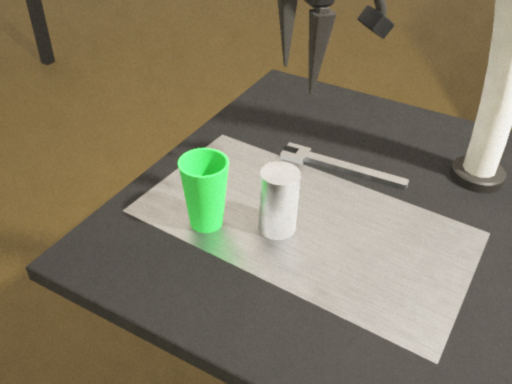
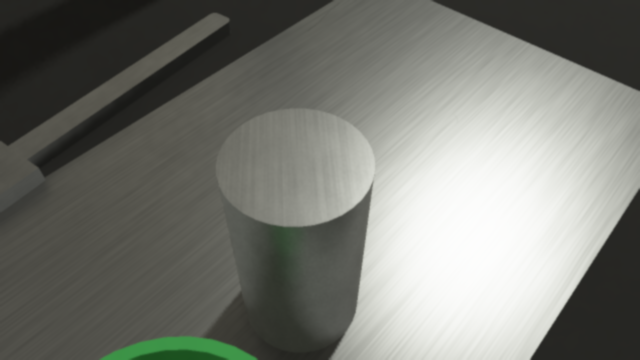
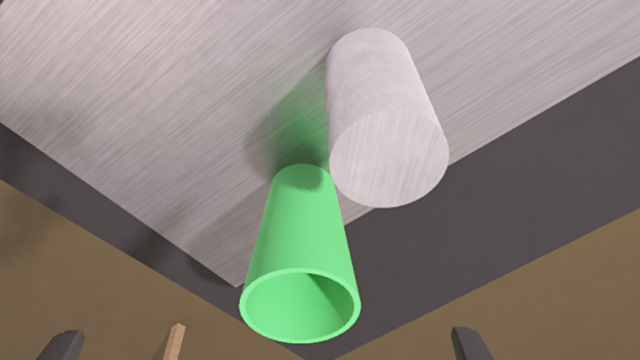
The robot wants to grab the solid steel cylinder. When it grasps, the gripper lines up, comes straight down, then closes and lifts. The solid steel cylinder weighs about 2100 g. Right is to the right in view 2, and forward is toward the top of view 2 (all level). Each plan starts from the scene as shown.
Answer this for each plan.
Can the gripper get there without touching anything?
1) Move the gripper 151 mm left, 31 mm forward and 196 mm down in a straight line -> Yes
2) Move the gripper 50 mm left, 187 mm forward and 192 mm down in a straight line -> Yes
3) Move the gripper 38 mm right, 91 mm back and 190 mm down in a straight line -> No
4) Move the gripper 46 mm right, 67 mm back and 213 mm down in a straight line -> No
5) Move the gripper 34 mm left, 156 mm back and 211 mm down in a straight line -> No
